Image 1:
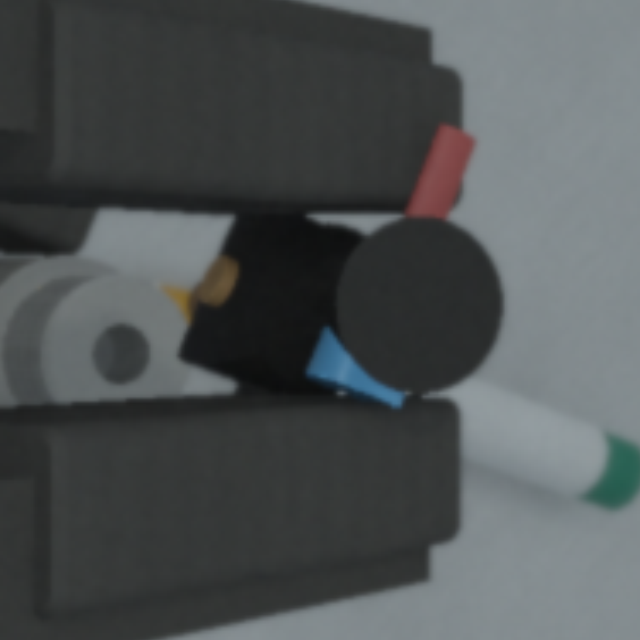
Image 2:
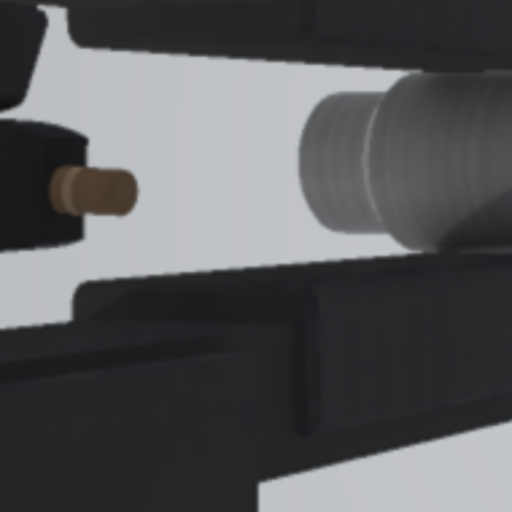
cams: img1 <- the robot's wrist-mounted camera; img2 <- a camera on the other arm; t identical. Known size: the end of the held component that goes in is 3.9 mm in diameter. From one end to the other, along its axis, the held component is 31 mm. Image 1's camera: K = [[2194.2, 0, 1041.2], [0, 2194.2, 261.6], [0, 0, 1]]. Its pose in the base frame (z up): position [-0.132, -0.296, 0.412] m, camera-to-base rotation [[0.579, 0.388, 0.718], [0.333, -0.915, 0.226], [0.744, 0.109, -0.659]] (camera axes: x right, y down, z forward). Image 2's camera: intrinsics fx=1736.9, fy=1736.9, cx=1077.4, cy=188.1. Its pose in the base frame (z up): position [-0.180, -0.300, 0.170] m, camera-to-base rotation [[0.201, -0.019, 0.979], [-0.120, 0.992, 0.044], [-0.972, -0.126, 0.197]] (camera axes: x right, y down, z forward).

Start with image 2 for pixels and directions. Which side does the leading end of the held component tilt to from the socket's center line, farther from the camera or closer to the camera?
Farther
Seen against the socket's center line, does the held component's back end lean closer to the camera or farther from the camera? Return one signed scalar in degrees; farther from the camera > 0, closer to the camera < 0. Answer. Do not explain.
-9
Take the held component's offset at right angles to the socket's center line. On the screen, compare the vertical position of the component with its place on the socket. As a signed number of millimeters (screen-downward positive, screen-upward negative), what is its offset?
+2.4 mm
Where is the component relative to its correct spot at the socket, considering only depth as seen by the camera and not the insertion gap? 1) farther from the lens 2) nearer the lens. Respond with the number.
2
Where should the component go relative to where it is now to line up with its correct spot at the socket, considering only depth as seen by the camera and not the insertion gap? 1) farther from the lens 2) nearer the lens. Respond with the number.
1
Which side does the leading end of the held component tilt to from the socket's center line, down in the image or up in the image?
Down
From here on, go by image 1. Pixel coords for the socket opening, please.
(121, 354)
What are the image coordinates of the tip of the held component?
(215, 305)
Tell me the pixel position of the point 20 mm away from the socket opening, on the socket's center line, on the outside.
(274, 358)
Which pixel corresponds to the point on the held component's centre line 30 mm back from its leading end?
(415, 305)
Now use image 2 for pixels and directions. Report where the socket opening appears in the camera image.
(339, 162)
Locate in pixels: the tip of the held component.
(125, 193)
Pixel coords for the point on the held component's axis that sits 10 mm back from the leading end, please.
(6, 186)
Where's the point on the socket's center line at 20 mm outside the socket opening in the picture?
(126, 164)
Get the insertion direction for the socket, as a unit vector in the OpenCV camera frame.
[0.98, 0.00, -0.20]
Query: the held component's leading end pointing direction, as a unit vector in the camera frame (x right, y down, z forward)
[1.00, 0.06, -0.04]
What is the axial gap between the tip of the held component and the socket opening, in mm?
17.0 mm
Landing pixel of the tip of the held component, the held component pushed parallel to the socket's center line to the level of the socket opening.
(310, 192)
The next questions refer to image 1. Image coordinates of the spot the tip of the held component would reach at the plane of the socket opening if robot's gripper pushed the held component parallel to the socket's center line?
(87, 305)
